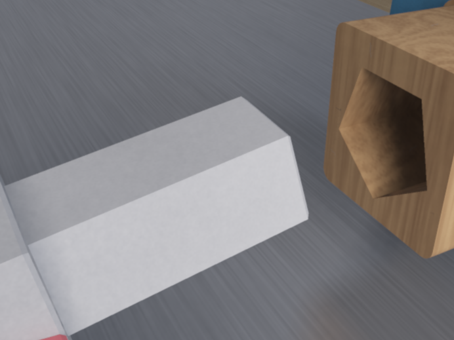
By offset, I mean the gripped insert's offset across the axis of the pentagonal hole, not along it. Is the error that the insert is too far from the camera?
No
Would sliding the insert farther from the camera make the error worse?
No
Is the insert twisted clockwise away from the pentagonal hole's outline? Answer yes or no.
Yes
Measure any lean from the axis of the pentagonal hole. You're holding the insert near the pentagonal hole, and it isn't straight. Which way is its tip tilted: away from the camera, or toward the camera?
toward
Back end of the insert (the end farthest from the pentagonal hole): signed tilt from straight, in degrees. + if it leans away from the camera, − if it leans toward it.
4°
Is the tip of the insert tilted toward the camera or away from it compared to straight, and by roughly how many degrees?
Toward the camera, 4°
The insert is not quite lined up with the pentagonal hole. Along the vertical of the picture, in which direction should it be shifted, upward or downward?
Downward
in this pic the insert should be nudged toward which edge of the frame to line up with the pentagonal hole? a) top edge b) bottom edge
b
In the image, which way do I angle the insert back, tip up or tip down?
Tip down
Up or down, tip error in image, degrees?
Up 8°
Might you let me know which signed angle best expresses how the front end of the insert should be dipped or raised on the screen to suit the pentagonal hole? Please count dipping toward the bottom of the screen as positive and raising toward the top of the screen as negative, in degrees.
+8°
